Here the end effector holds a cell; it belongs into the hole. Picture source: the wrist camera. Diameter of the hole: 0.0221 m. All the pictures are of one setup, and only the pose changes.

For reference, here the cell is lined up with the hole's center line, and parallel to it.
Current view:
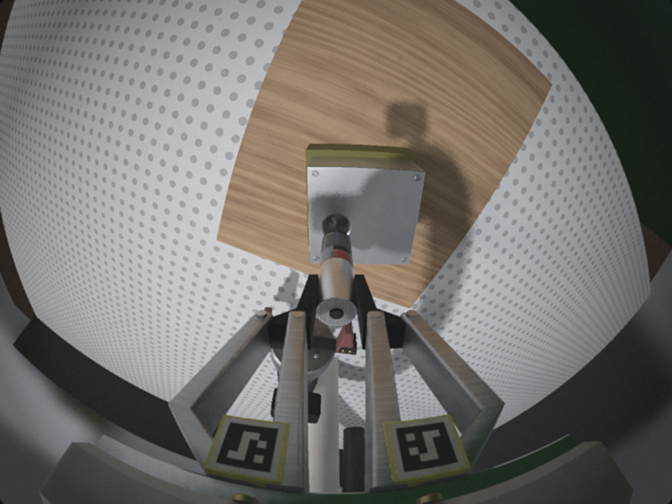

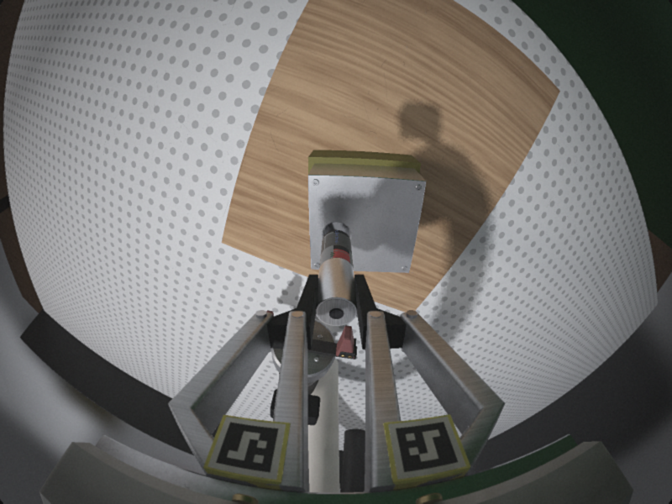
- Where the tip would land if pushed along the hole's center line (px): [337, 228]

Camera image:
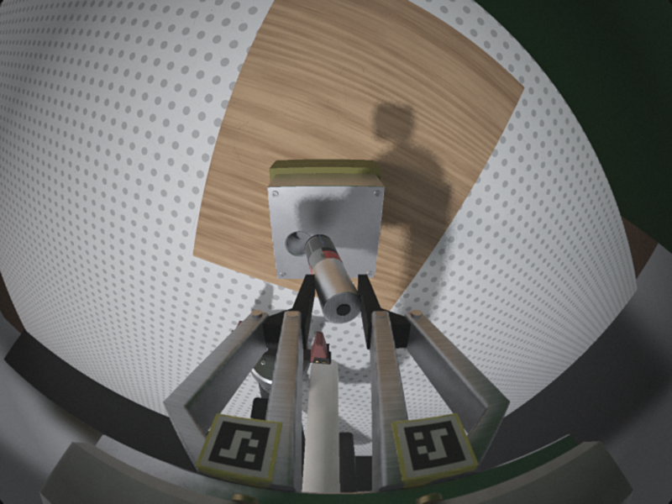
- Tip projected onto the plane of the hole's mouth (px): [318, 232]

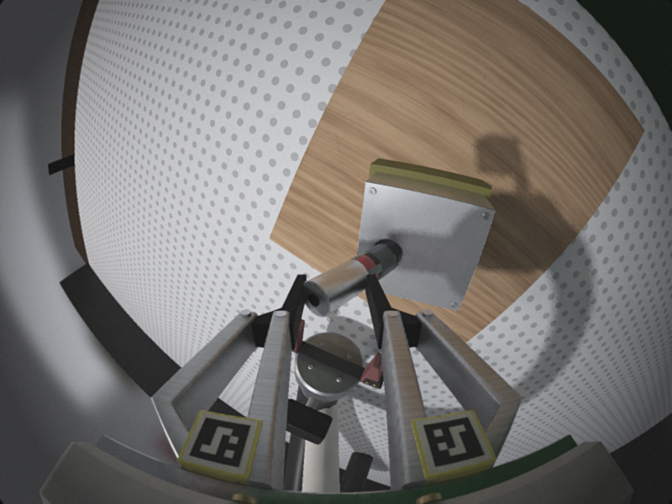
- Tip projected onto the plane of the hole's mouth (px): [386, 253]

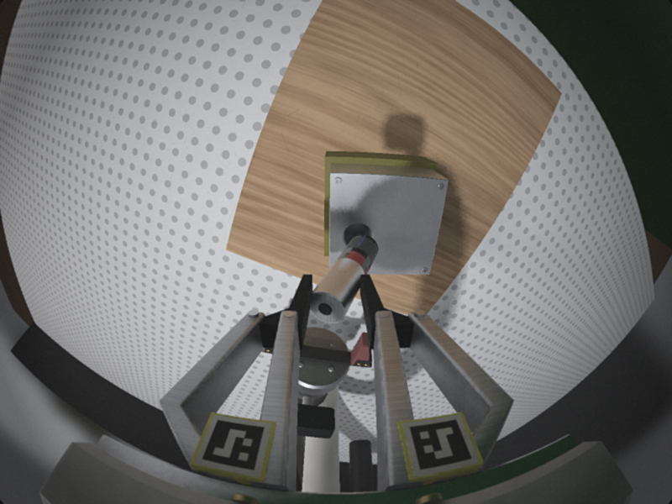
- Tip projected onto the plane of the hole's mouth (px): [362, 236]

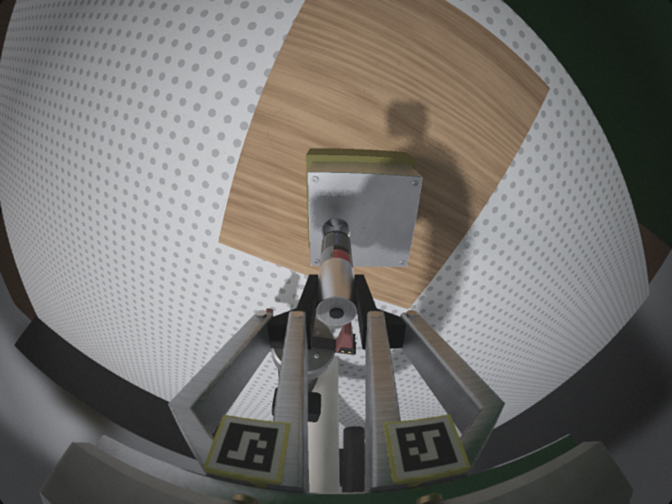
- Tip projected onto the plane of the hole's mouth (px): [336, 225]

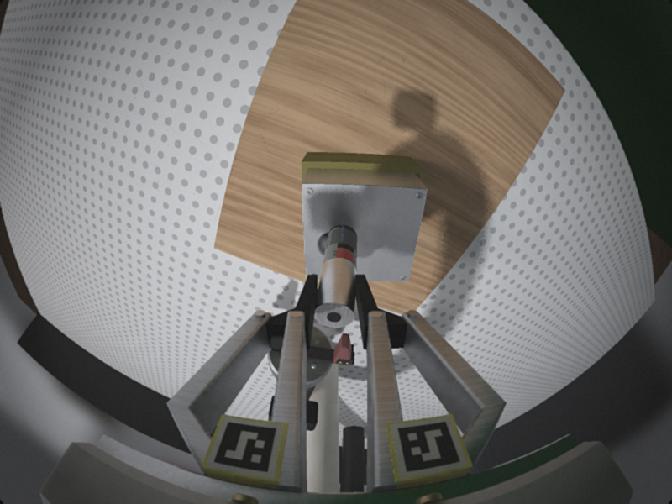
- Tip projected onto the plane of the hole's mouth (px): [342, 230]
